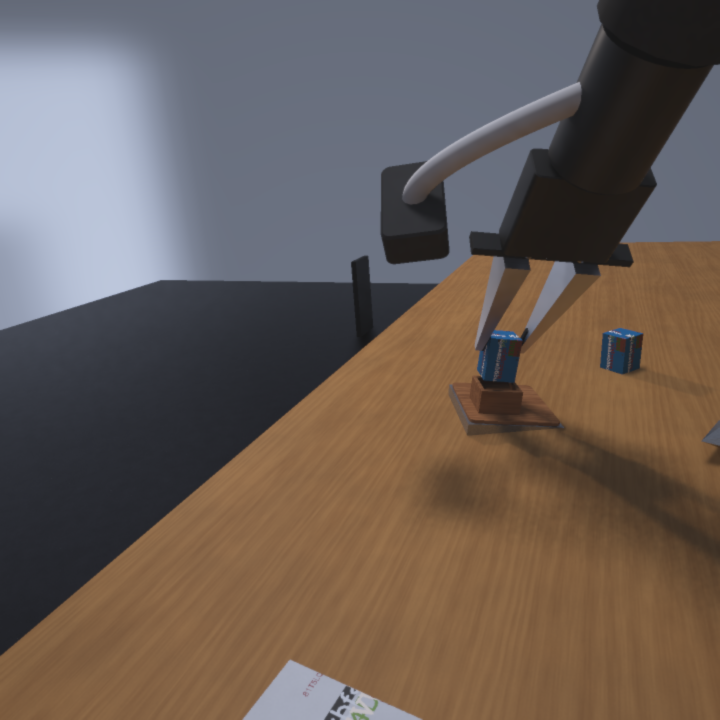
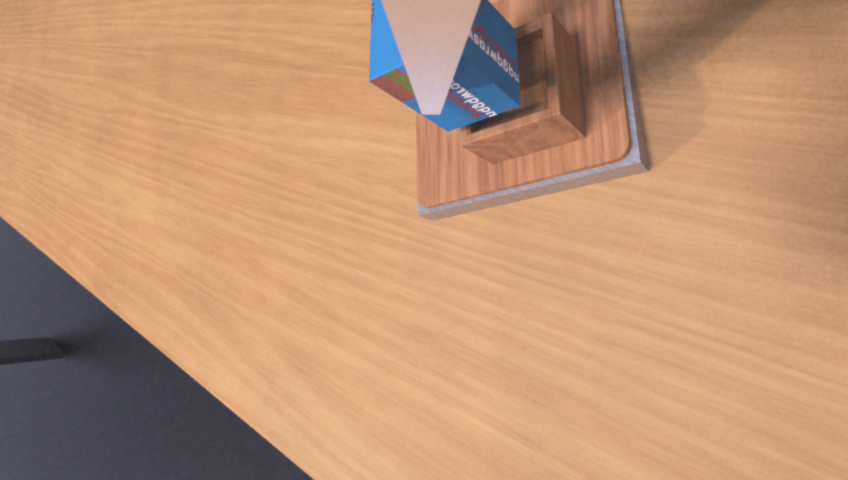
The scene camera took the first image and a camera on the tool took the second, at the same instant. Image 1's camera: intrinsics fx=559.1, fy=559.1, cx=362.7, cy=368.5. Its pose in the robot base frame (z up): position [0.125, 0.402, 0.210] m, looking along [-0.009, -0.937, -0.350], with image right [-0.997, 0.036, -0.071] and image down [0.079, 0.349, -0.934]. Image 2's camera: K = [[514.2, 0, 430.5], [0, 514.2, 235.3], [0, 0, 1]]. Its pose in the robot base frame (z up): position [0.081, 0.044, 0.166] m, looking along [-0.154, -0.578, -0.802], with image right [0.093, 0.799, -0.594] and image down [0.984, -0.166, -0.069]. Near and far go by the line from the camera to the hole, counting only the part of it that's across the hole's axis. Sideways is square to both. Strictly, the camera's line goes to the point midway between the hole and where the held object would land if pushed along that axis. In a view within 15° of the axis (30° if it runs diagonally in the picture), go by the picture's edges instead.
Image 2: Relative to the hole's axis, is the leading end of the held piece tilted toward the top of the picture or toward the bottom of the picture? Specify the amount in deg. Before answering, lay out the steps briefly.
Leading end at (481, 82)
10 mm back along its center line: (463, 67)
If it were straight, that would be at (463, 68)
The difference has a component of 0.2 px toward the top of the picture
At about 3.56 px/mm, that's 0.2 / 3.56 = 0.1 mm
Its back end leans asin(0.1 / 10) = 1° that way, so its leading end points toward the bottom of the picture
Answer: 1° down
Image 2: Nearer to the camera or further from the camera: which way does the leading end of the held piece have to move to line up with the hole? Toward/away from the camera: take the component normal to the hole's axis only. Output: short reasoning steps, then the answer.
Image 2: leading end at (481, 82), hole at (504, 80)
Image 1: leading end at (495, 376), hole at (497, 383)
Let g be the gap along the axis, d the offset away from image 2's camera, and s the offset downward in image 2
s ≈ 4.7 mm
In image 2 it looks 4.9 mm out along the axis: 0.65 g + 0.76 d - 0.02 s = 4.9
In image 1 it looks 5.7 mm out along the axis: 0.94 g + 0.29 d + 0.19 s = 5.7
Solving: g = 4.2 mm, d = 3.0 mm
Answer: nearer
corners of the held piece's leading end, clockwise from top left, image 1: (476, 370), (506, 372), (514, 382), (483, 380)
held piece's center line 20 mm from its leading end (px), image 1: (499, 353)
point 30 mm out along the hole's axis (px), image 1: (502, 348)
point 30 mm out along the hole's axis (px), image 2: (448, 31)
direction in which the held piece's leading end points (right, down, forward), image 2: [0.61, 0.22, 0.76]
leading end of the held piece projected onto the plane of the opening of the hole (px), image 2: (488, 88)
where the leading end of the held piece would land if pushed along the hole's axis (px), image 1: (494, 380)
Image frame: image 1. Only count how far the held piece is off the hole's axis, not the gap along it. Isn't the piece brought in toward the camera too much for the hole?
No
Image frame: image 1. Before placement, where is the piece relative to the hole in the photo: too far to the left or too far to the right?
It's too far to the left.
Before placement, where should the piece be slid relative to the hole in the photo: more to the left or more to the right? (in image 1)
It should be slid more to the right.
